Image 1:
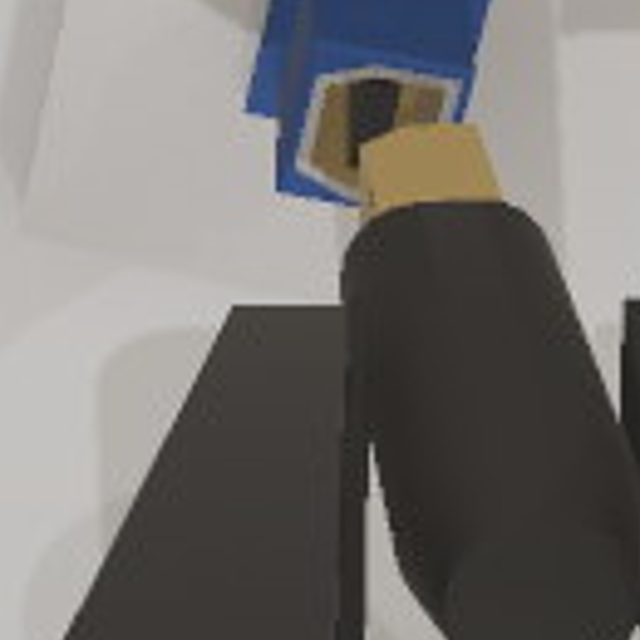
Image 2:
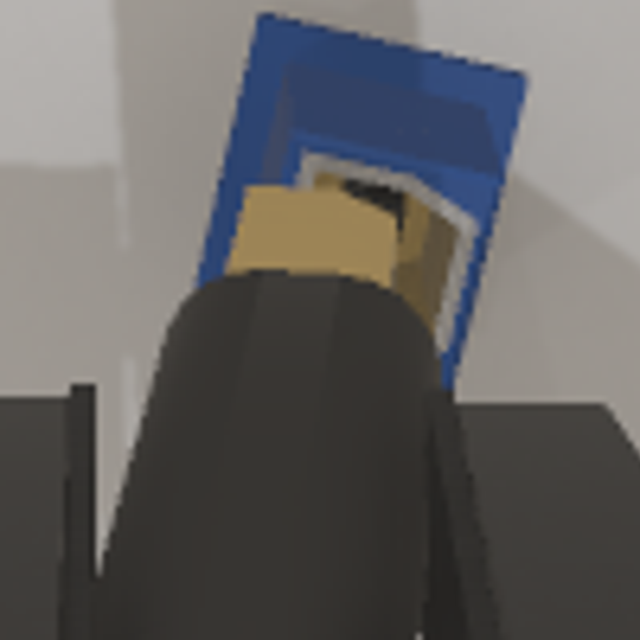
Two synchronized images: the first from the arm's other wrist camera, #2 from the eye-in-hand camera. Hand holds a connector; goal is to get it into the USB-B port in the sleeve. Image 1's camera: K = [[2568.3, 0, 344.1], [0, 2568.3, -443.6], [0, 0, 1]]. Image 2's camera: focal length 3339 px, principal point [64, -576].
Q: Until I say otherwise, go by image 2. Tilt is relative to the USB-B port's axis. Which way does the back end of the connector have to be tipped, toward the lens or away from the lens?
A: Toward the lens
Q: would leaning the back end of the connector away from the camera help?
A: no
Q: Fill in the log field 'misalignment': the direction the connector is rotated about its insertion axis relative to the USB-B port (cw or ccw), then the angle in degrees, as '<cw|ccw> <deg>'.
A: ccw 12
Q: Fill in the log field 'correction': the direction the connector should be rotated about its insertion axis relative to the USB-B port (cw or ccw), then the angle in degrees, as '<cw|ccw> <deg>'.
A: cw 12
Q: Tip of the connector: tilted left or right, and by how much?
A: Right by 7°
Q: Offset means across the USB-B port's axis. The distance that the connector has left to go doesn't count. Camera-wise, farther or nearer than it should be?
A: Nearer
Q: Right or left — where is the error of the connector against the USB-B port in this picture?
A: Left
